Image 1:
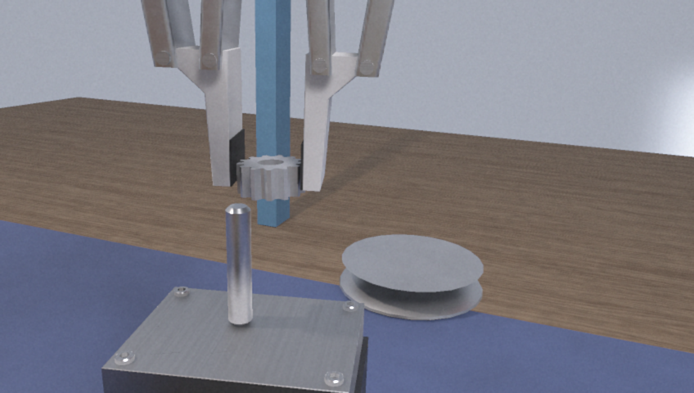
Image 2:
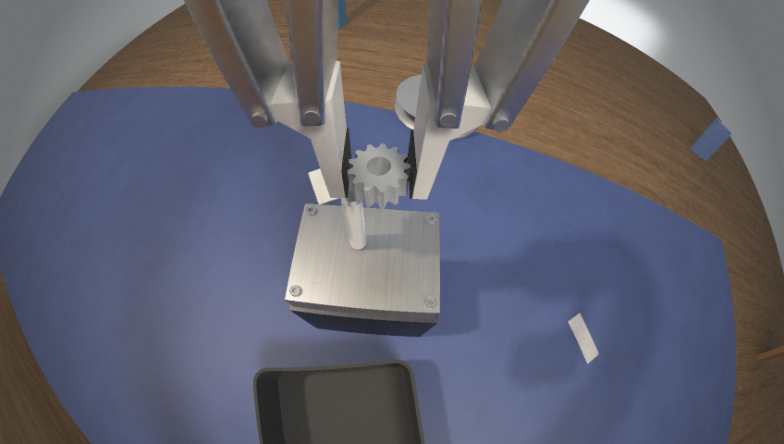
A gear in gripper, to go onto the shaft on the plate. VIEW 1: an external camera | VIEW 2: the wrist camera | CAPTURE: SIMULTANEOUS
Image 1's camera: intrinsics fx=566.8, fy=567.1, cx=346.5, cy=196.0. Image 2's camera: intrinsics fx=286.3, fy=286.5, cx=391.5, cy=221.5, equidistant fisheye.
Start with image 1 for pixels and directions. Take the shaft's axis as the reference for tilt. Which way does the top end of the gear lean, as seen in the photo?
Left

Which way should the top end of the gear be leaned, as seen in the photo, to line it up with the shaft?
Right

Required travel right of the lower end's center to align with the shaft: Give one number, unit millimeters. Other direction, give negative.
-12.2

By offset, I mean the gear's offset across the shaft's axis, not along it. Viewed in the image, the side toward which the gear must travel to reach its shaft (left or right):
Left
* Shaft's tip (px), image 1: (238, 205)
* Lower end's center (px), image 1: (271, 191)
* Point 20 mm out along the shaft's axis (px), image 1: (236, 152)
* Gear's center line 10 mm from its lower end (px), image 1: (270, 164)
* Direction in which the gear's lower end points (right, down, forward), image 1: [0.00, 0.96, 0.28]
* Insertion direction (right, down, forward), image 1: [-0.04, 0.95, 0.30]
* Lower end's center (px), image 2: (379, 183)
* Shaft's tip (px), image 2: (351, 196)
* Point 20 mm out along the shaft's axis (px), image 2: (347, 165)
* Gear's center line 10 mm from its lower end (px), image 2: (378, 167)
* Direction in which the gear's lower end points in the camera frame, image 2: [-0.01, 0.50, 0.87]
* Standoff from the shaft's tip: 5.2 mm
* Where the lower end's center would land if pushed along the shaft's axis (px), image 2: (379, 190)
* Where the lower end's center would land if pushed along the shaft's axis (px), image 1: (271, 205)

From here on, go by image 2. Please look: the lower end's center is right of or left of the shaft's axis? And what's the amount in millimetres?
12.1 mm right

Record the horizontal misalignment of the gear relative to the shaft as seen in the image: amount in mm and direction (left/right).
12.1 mm right
